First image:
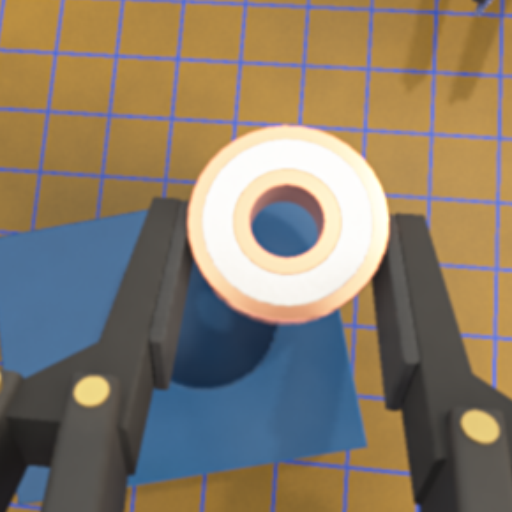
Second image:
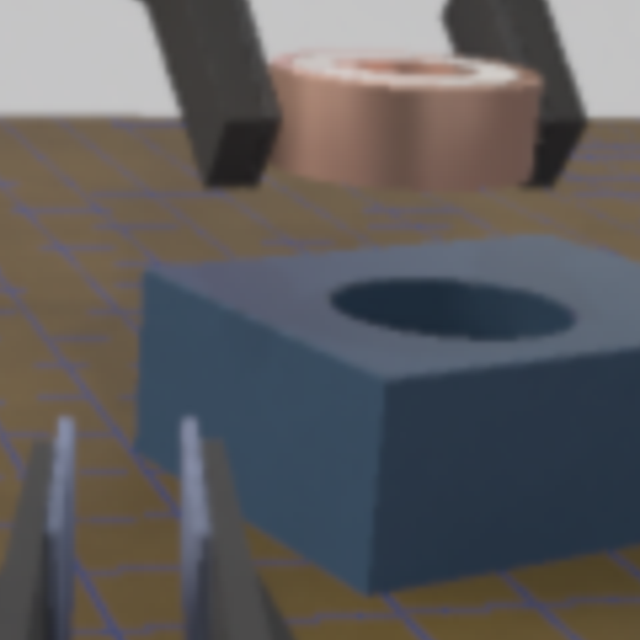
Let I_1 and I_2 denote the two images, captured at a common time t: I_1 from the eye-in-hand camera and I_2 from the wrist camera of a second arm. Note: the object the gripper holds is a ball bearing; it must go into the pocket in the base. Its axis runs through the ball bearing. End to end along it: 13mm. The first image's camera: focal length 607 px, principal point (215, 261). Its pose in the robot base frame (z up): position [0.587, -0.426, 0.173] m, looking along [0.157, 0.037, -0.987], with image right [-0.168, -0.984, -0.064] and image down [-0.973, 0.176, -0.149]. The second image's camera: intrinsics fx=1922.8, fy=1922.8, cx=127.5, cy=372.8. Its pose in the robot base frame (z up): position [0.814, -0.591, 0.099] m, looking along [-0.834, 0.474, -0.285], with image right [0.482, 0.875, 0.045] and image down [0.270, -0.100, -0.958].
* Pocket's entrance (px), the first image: (202, 311)
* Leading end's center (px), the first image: (283, 234)
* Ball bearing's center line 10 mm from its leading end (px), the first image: (286, 224)
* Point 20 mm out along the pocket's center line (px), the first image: (194, 305)
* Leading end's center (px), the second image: (396, 165)
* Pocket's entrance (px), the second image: (451, 306)
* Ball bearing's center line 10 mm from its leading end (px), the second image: (402, 90)
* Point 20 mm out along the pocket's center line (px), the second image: (464, 172)
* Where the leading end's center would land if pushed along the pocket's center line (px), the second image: (381, 336)
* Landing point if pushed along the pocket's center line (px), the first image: (278, 254)
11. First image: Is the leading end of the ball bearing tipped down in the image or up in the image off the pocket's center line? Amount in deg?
0°
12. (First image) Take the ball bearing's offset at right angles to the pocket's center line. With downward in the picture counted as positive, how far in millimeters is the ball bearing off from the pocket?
-13.5 mm
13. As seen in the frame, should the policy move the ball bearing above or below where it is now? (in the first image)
Below
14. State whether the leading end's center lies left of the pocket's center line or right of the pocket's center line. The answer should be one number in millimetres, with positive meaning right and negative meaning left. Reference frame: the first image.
18.1
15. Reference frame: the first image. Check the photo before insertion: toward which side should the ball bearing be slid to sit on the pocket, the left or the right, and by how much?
The left, 18.1 mm
